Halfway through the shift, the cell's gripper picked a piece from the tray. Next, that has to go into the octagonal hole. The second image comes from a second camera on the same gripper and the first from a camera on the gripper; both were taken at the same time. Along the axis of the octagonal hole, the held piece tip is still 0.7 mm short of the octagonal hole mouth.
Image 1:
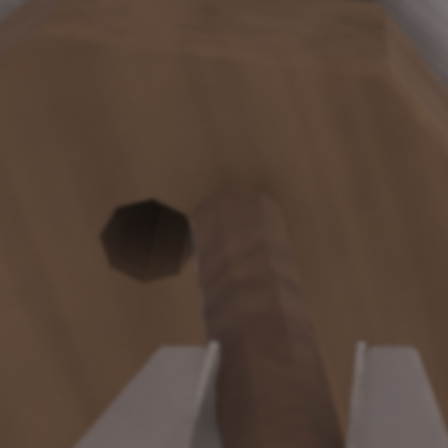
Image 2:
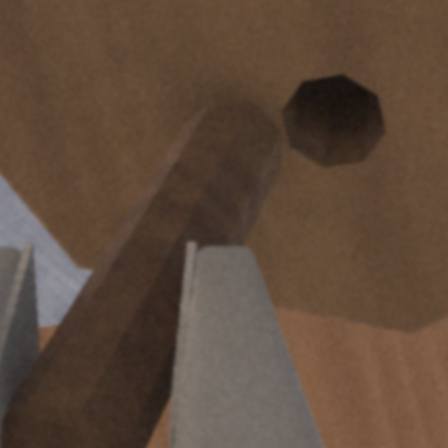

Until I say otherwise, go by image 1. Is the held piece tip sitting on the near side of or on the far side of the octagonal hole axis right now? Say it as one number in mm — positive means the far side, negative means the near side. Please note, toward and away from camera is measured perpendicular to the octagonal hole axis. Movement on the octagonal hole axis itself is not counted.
-3.9
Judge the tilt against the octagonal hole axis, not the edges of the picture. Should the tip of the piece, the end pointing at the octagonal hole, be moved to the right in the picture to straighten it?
Yes
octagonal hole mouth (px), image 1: (148, 241)
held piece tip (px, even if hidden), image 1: (235, 222)
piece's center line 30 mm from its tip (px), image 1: (269, 387)
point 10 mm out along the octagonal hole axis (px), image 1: (137, 290)
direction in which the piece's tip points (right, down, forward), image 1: [-0.23, -0.35, 0.91]
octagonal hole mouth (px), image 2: (333, 121)
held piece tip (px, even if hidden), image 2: (236, 140)
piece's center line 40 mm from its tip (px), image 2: (88, 406)
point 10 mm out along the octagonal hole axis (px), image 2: (326, 175)
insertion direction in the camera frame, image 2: [0.09, -0.35, 0.93]
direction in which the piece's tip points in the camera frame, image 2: [0.23, -0.34, 0.91]
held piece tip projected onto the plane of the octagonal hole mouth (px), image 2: (236, 137)
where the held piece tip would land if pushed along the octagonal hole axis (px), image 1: (236, 219)
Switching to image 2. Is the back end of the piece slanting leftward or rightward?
It slants leftward.
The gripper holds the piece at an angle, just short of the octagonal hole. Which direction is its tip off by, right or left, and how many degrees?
Right, 8.0 degrees
